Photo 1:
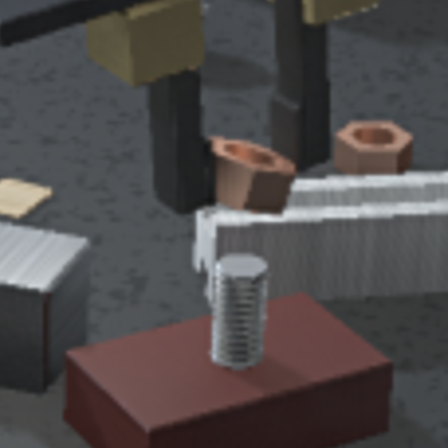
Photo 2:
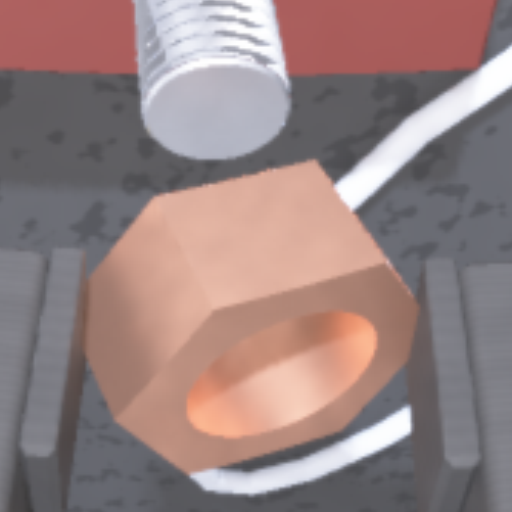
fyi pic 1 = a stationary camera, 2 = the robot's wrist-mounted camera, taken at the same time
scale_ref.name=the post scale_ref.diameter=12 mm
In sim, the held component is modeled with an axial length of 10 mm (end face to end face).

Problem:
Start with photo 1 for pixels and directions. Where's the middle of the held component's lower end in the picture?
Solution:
[239, 198]

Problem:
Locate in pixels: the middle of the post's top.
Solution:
[241, 265]

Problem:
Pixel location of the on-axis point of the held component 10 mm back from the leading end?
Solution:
[252, 156]

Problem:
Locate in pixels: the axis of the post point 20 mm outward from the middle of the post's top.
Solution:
[246, 184]

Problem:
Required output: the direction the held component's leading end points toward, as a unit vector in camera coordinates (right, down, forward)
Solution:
[-0.31, 0.93, 0.18]

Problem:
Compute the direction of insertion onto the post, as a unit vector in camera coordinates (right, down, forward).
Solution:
[-0.08, 0.92, 0.38]

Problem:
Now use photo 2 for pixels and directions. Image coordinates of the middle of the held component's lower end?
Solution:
[221, 269]

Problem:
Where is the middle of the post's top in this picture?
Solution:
[217, 113]

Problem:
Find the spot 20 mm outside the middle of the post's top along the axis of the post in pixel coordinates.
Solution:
[243, 310]

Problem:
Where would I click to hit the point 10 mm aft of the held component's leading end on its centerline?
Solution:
[281, 374]

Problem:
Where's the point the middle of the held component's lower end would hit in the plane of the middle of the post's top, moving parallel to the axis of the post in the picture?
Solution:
[202, 107]

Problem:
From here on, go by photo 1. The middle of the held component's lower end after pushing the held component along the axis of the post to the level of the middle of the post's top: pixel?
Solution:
[235, 265]

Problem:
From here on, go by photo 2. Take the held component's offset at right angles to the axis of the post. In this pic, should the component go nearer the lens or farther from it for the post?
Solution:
Farther

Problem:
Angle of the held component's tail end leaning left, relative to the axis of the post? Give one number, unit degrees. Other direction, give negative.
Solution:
-17

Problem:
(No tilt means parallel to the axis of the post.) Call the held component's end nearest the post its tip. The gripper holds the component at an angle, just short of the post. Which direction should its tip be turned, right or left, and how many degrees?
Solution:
Right, 17 degrees

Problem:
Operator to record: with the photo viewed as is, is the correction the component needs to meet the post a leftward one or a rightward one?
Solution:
Rightward

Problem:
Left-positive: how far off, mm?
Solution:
1.1 mm

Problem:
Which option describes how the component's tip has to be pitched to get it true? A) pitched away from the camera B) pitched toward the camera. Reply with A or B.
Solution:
A

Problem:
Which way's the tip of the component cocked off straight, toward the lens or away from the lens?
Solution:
Toward
